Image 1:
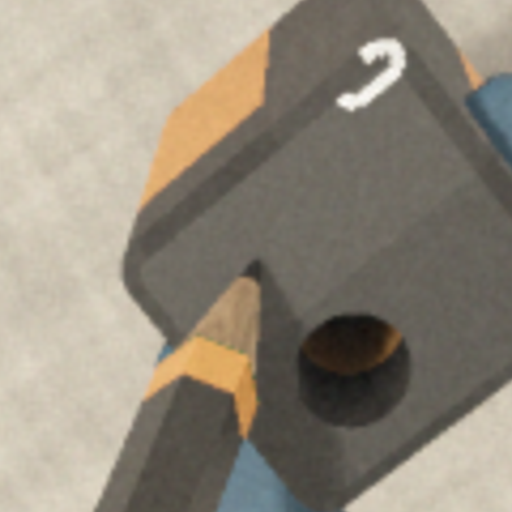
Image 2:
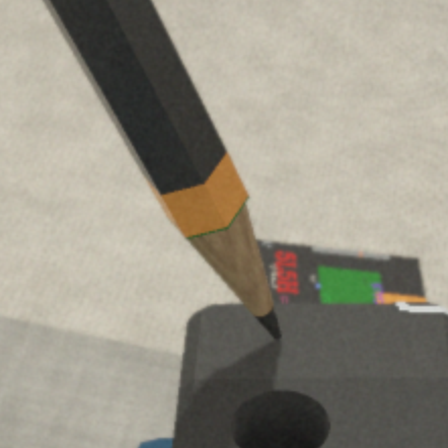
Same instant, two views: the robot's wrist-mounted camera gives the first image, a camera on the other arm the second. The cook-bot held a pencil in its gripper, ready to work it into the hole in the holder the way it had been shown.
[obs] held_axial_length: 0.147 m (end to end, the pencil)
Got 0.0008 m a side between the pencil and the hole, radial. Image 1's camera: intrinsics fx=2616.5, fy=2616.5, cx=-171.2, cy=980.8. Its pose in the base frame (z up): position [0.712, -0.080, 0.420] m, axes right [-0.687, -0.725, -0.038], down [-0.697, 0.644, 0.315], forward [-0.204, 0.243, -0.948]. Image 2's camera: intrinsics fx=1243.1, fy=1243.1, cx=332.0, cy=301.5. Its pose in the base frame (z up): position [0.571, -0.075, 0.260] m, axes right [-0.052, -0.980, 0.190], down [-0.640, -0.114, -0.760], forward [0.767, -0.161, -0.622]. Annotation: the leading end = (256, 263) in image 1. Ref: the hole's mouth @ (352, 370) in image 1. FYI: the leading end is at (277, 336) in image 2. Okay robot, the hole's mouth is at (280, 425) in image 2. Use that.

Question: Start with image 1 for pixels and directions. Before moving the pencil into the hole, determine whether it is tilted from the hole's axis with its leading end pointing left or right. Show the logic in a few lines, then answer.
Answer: Leading end at (256, 263)
30 mm back along its center line: (189, 429)
If it were straight, that would be at (250, 336)
The difference has a component of 55.0 px left
At about 11.89 px/mm, that's 55.0 / 11.89 = 4.6 mm
Its back end leans asin(4.6 / 30) = 9° that way, so its leading end points right
So: Right
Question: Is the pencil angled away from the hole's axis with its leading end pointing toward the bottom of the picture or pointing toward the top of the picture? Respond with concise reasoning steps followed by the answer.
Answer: Leading end at (256, 263)
30 mm back along its center line: (189, 429)
If it were straight, that would be at (250, 336)
The difference has a component of 100.1 px toward the bottom of the picture
At about 11.75 px/mm, that's 100.1 / 11.75 = 8.5 mm
Its back end leans asin(8.5 / 30) = 16° that way, so its leading end points toward the top of the picture
So: Up
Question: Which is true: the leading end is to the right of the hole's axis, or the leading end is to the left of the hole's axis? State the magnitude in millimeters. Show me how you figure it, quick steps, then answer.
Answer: Leading end at (256, 263), hole at (352, 370)
Gap along the axis ≈ 0.6 mm
Pushed straight in, it lands at (256, 262)
Its miss has a component of 104.3 px left
Scale that way ≈ 10.72 px/mm
Offset = 104.3 / 10.72 = 9.7 mm
So: 9.7 mm left
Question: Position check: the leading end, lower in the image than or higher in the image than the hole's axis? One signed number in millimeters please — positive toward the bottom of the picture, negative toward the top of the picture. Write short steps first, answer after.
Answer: Leading end at (256, 263), hole at (352, 370)
Gap along the axis ≈ 0.6 mm
Pushed straight in, it lands at (256, 262)
Its miss has a component of 105.5 px toward the top of the picture
Scale that way ≈ 10.68 px/mm
Offset = 105.5 / 10.68 = 9.9 mm
So: -9.9
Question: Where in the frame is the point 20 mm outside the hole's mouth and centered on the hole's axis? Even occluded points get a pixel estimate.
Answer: (355, 425)
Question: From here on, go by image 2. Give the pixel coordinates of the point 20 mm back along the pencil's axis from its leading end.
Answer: (215, 220)
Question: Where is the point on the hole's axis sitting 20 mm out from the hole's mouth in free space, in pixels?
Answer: (275, 287)
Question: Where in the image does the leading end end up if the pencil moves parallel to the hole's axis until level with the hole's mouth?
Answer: (277, 340)
